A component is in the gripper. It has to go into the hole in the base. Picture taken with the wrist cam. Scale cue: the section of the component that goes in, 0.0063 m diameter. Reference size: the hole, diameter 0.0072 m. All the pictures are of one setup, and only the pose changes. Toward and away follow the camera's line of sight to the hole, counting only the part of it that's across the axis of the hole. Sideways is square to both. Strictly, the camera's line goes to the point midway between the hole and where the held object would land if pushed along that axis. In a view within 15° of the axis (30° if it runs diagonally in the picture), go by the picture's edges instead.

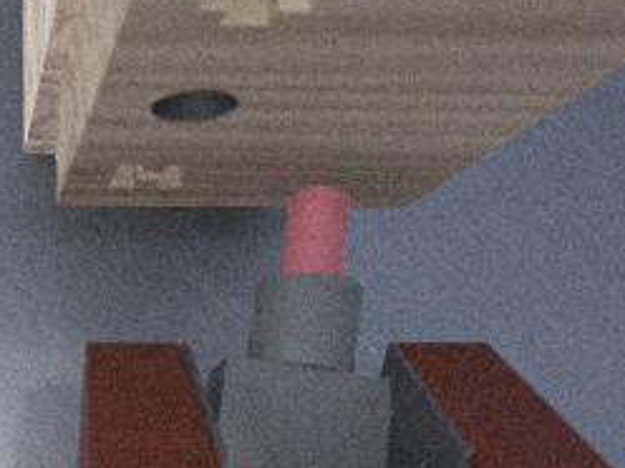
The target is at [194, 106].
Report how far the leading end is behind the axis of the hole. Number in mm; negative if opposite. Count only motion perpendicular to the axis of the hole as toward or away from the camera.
19.8
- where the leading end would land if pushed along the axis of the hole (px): [320, 163]

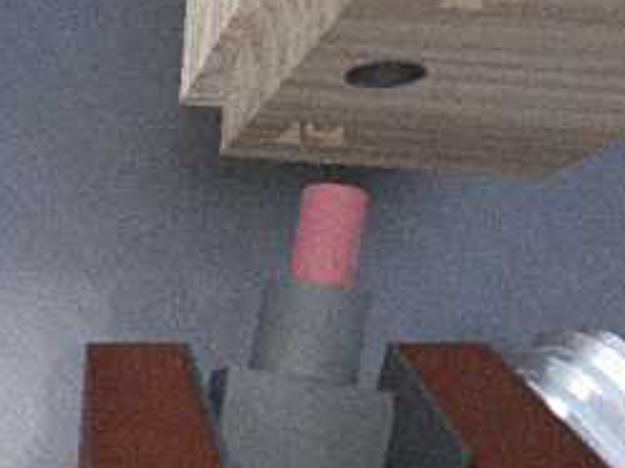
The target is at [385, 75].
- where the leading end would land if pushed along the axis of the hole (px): [345, 74]

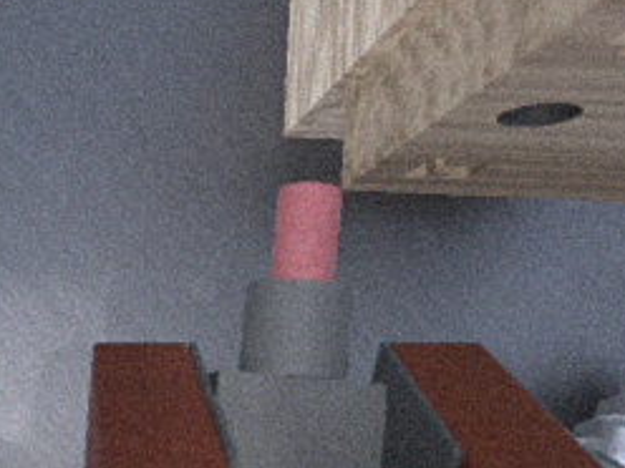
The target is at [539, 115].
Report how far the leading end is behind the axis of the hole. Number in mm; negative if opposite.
-9.5
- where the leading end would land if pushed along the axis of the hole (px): [314, 104]

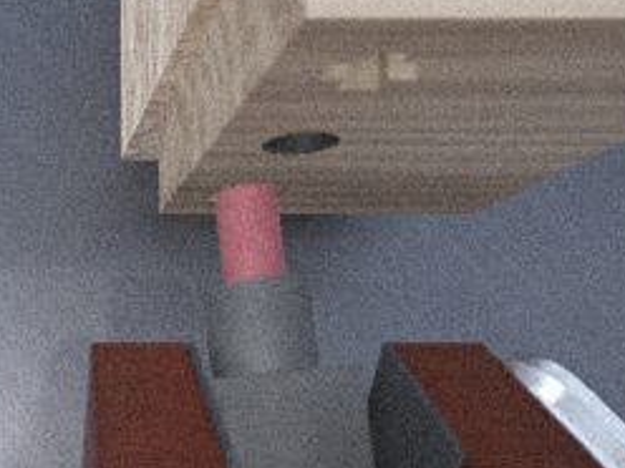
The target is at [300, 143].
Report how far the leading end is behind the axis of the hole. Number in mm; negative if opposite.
-1.9
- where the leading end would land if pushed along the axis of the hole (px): [245, 142]

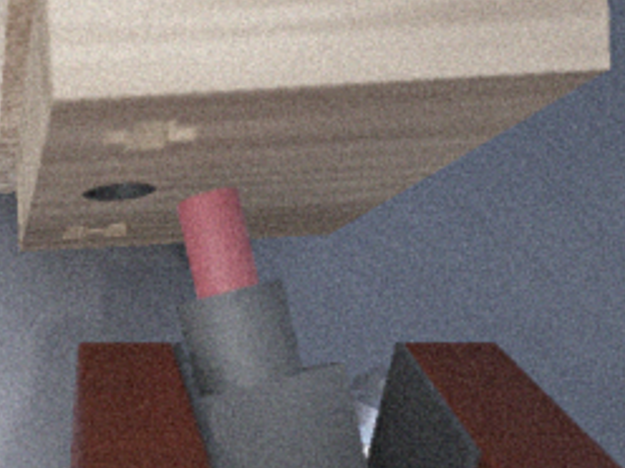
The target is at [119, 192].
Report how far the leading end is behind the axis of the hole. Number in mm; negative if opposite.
-3.9
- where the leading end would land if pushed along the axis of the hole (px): [205, 174]

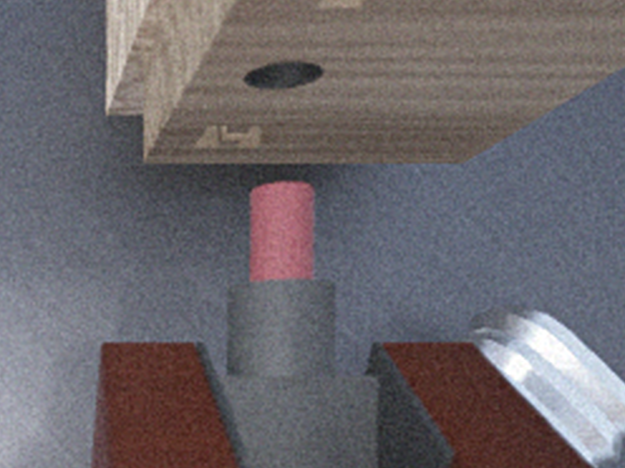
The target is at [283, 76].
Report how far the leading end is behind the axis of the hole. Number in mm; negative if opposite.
0.0
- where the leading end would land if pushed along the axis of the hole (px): [283, 76]

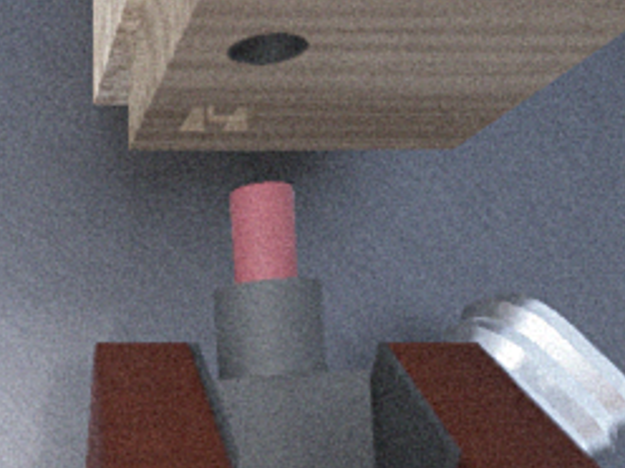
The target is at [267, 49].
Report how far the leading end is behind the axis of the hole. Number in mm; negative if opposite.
2.4
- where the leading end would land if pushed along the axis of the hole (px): [261, 59]
